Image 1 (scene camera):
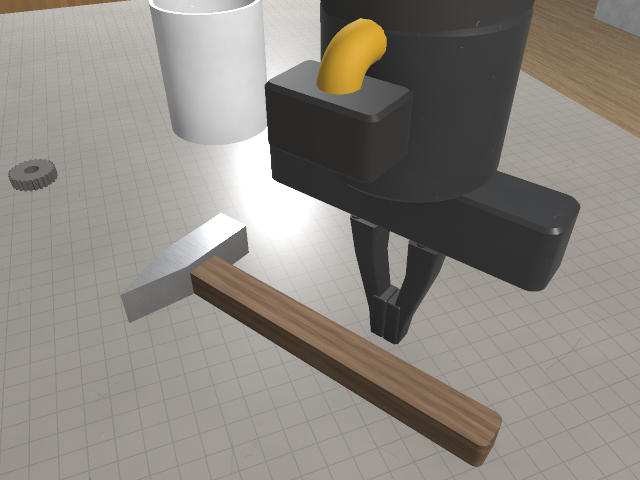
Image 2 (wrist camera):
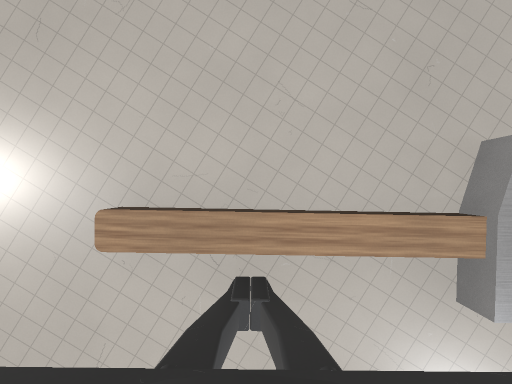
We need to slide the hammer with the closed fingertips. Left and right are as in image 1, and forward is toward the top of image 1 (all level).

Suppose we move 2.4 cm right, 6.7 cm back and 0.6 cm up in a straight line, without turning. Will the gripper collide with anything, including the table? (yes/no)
yes
